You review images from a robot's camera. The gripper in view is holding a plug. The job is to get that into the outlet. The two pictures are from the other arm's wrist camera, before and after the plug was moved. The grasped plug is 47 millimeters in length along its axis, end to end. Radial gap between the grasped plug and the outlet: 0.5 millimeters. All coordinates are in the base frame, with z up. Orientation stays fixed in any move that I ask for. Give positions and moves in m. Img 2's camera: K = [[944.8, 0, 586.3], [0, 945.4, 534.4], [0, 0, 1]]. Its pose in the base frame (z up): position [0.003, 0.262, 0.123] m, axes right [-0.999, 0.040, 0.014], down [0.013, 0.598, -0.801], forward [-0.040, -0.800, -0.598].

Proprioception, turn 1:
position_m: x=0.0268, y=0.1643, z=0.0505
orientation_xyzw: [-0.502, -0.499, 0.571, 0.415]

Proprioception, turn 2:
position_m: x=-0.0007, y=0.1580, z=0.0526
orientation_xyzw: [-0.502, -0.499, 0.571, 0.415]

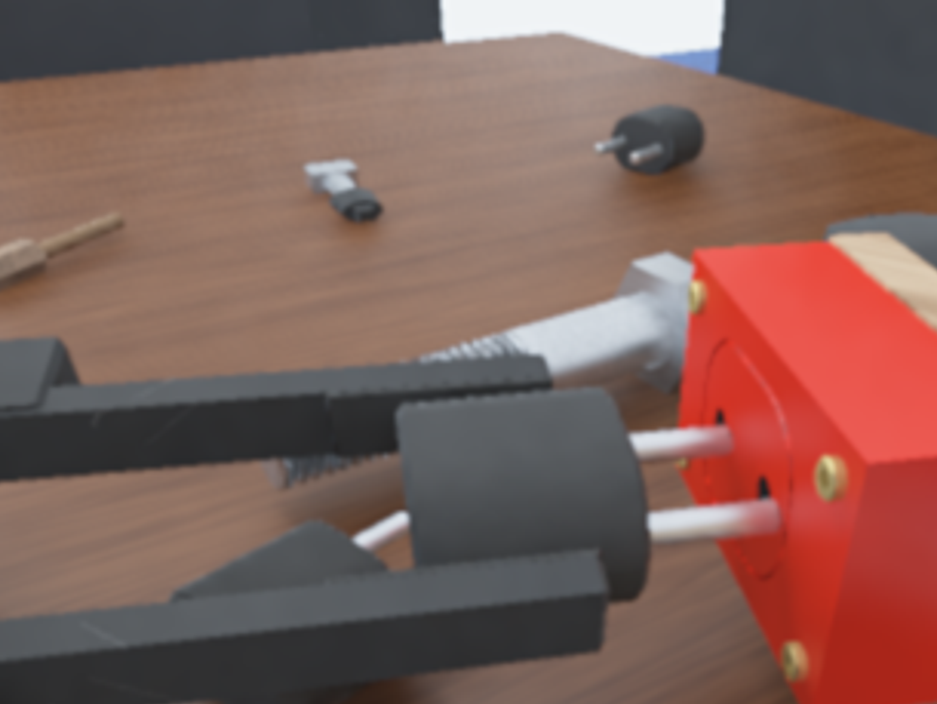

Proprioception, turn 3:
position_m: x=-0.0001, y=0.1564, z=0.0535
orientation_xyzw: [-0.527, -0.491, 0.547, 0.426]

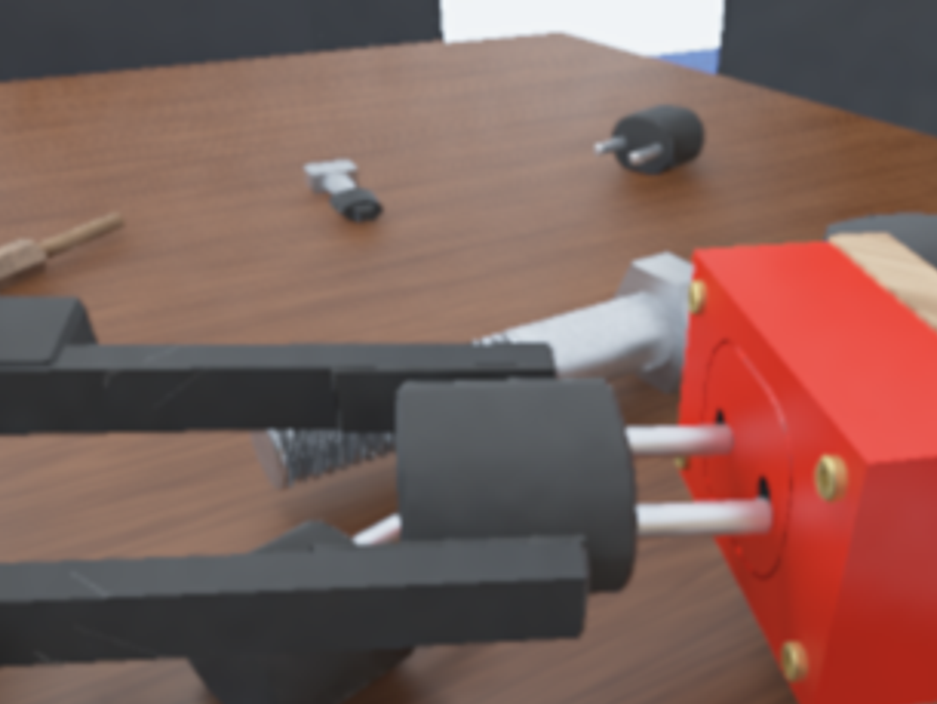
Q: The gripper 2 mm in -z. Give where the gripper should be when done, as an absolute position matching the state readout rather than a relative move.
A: x=-0.0001, y=0.1564, z=0.0515
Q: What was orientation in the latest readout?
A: [-0.527, -0.491, 0.547, 0.426]
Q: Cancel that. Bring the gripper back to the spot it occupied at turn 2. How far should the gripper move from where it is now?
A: x=-0.0006, y=0.0016, z=-0.0009
